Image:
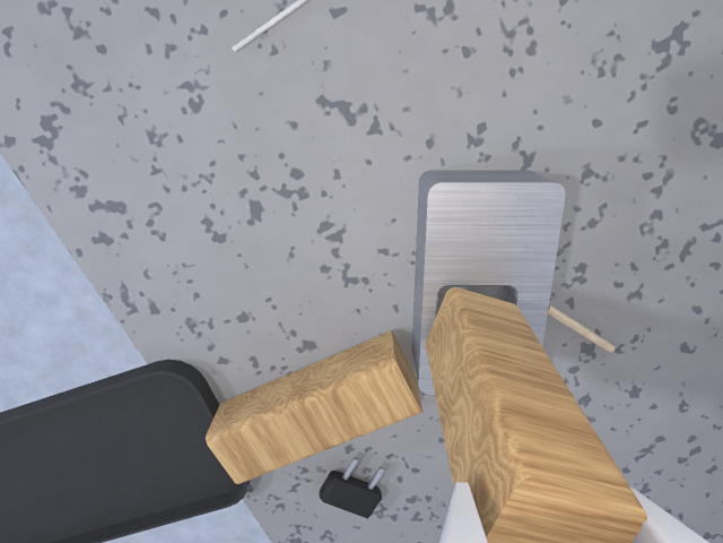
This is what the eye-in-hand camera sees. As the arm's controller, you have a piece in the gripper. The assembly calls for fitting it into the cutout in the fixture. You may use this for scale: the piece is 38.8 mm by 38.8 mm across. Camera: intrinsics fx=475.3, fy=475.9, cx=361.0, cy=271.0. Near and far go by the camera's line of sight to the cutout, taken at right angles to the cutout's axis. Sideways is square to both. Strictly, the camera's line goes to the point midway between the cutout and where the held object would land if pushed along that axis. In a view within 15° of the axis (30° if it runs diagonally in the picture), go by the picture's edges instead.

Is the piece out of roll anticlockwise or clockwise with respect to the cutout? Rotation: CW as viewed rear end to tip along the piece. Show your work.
Across its tip, its midline runs from (435, 318) to (506, 338)
Matched to the cutout, that would run from (433, 328) to (509, 328)
So it's rolled about 17° clockwise
Answer: Clockwise
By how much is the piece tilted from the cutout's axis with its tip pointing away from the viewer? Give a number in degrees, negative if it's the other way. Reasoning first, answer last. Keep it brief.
Tip at (471, 328)
50 mm back along its center line: (495, 389)
If it were straight, that would be at (497, 384)
The difference has a component of 3.3 px away from the viewer
At about 2.04 px/mm, that's 3.3 / 2.04 = 1.6 mm
Its rear end leans asin(1.6 / 50) = 2° that way, so its tip points toward the viewer
Answer: -2
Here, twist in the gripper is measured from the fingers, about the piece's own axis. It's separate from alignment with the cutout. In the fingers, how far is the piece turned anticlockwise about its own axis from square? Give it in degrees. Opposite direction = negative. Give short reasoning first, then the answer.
Across its tip, its midline runs from (435, 318) to (506, 338)
Square in the fingers, that would run from (433, 328) to (509, 328)
So it's rolled about 17° clockwise
Answer: -17
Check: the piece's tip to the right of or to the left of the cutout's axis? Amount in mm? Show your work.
Tip at (471, 328), cutout at (474, 321)
Gap along the axis ≈ 4.0 mm
Pushed straight in, it lands at (469, 324)
Its miss has a component of 6.1 px to the left
Scale that way ≈ 1.96 px/mm
Offset = 6.1 / 1.96 = 3.1 mm
Answer: 3.1 mm left
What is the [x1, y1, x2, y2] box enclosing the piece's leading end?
[422, 285, 522, 368]
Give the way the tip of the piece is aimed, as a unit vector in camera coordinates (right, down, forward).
[0.01, -0.39, 0.92]
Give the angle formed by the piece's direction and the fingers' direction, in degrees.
3
